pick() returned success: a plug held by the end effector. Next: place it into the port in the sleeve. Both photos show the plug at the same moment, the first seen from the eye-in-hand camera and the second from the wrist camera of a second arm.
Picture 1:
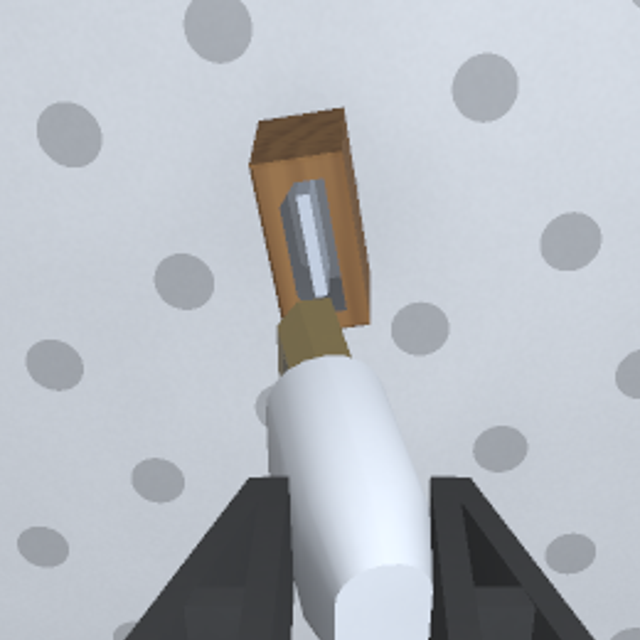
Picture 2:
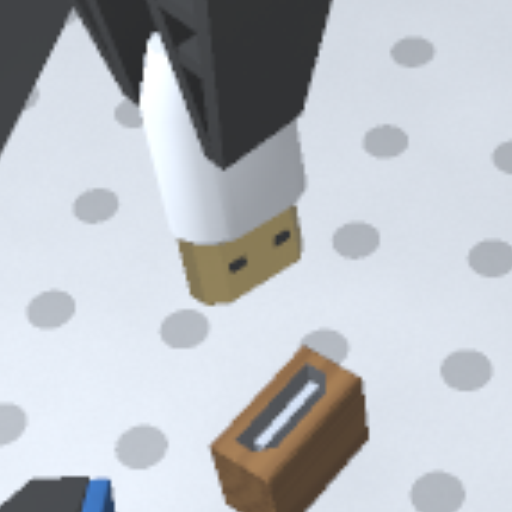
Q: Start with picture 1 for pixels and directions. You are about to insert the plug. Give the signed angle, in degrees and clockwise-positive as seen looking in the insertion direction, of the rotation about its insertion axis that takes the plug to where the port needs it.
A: -9°
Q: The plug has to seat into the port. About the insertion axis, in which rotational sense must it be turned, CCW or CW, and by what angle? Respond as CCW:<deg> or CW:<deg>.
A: CCW:9
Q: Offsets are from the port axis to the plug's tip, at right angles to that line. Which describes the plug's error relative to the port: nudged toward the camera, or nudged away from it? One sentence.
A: It's nudged toward the camera.
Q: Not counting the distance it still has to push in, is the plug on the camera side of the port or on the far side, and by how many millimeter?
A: On the camera side, 0.7 mm.
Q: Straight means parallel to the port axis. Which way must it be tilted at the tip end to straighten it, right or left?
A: right
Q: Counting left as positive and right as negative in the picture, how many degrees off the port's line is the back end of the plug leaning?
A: -13°
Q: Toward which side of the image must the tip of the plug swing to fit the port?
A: Right
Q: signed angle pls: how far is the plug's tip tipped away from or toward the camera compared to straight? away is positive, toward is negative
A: -7°
